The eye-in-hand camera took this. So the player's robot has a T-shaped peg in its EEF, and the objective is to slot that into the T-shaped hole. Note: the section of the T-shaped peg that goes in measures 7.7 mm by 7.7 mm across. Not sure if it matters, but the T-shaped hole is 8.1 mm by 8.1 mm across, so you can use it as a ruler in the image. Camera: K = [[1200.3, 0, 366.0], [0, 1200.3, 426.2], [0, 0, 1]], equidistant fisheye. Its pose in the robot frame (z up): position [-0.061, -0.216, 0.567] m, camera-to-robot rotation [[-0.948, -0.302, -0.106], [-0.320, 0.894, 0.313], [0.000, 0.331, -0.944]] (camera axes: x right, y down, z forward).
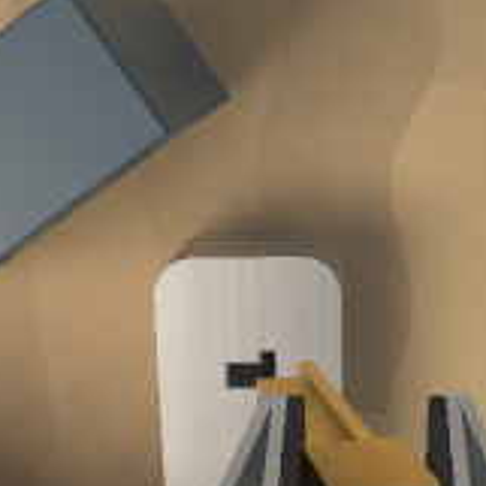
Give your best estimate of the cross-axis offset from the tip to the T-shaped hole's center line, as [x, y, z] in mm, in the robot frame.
[4.9, 12.0, 0.0]

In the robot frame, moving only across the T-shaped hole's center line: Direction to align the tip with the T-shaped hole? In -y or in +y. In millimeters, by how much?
+y, 12.0 mm

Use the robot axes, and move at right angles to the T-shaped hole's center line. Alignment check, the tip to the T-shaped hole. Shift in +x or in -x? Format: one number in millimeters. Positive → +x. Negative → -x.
4.9

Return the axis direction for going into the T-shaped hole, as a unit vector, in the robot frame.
[0.00, 0.00, -1.00]

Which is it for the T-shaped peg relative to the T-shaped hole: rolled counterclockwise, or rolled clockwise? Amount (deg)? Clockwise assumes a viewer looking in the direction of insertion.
0°

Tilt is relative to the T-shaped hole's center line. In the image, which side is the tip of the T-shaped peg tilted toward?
Left

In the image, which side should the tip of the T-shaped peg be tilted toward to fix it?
Right

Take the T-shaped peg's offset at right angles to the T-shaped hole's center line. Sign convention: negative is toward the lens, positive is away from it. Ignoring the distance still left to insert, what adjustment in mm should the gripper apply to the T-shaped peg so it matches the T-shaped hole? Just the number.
11.8

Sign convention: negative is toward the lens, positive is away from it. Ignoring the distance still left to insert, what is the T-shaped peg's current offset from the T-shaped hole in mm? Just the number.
-11.8

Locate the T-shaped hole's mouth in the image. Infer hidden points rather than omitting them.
(250, 375)

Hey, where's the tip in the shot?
(284, 390)

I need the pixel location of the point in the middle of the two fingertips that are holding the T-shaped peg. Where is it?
(366, 451)

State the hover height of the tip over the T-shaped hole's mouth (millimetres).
39.3 mm

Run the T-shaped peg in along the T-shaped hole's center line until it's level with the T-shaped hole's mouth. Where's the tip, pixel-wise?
(300, 319)
